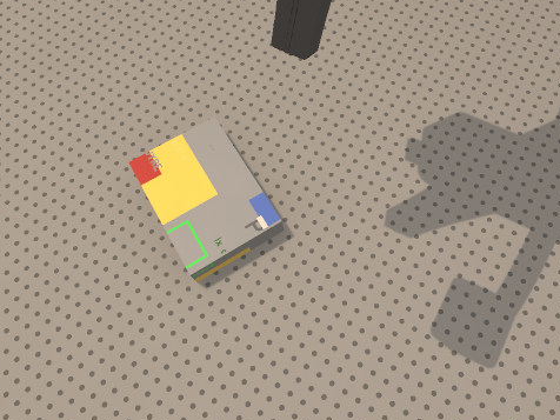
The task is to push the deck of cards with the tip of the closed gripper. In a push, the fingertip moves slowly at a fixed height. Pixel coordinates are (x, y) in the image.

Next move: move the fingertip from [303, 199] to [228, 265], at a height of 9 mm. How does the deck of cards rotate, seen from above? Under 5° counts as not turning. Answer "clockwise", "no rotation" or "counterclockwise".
clockwise
